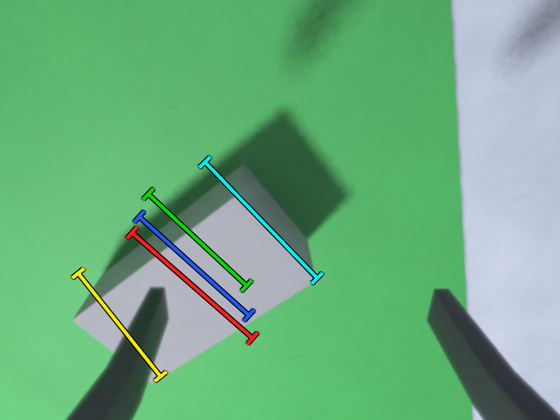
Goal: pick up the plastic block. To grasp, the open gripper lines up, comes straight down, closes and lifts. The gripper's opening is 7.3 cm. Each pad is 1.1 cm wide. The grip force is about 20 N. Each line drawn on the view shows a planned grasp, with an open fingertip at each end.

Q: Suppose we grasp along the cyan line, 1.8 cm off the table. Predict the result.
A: It's held firmly, and lifts cleanly.
